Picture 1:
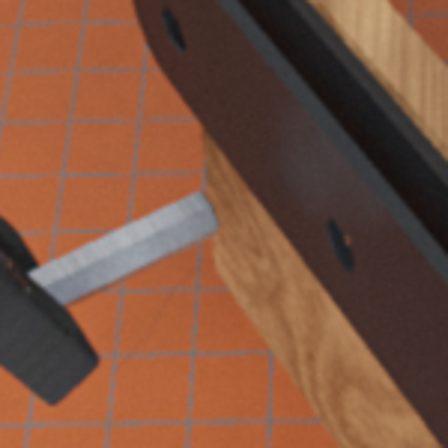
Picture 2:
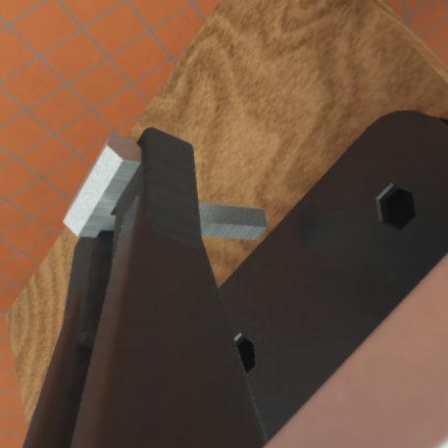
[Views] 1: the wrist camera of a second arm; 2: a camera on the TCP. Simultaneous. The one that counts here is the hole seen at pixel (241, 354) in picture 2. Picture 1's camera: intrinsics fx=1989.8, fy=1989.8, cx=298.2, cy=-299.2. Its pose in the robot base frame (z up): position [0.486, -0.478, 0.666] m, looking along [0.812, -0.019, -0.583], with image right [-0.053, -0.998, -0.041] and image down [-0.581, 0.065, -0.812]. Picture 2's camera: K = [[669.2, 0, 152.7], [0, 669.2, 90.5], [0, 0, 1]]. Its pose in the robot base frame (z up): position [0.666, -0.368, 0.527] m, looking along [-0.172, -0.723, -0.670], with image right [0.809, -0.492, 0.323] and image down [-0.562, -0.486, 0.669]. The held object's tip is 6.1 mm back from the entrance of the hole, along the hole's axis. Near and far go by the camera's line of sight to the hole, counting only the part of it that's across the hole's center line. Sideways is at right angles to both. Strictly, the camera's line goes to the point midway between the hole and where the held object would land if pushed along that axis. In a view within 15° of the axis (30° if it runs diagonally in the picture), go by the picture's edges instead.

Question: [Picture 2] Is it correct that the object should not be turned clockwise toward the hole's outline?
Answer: No

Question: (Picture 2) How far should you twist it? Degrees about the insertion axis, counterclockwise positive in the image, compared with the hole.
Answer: -5

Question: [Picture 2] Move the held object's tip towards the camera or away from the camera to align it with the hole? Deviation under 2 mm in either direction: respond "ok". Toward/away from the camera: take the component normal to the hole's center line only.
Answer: Away

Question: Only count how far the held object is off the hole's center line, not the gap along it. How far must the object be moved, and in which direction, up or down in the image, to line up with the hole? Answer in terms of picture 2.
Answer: 21.7 mm down
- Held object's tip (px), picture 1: (209, 212)
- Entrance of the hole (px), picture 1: (340, 246)
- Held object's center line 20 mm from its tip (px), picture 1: (62, 283)
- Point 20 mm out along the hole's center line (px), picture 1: (183, 325)
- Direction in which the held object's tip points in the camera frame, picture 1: [0.86, -0.33, 0.39]
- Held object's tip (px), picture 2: (256, 222)
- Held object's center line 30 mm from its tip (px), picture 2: (103, 209)
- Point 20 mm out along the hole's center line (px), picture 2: (149, 360)
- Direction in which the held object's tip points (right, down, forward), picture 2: [0.81, 0.17, 0.56]
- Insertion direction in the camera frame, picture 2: [0.81, 0.17, 0.56]
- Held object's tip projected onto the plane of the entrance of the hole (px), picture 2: (282, 224)
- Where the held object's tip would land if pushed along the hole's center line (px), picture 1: (252, 191)

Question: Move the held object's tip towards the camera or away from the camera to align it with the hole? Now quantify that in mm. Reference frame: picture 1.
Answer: Towards, 22.2 mm

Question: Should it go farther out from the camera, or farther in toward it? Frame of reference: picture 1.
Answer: Farther in toward the camera, 22.2 mm.
